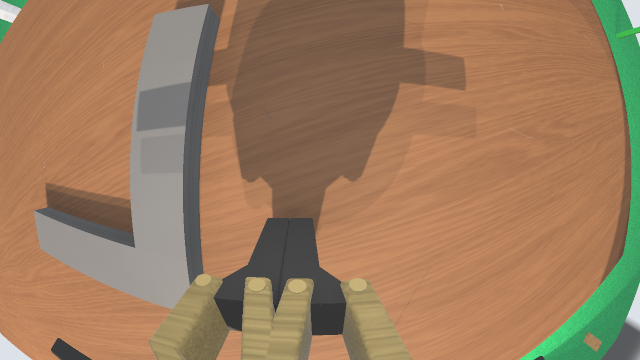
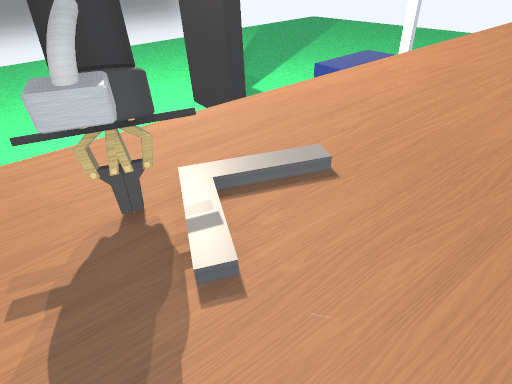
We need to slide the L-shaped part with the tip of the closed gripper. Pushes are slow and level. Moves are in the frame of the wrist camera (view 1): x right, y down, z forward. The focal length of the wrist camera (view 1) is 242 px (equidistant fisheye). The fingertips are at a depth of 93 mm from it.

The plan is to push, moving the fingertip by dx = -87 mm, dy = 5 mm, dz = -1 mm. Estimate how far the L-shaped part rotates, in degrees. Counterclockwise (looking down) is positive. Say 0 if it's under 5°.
-7

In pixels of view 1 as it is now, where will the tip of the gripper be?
(125, 233)

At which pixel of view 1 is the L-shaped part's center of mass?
(115, 209)
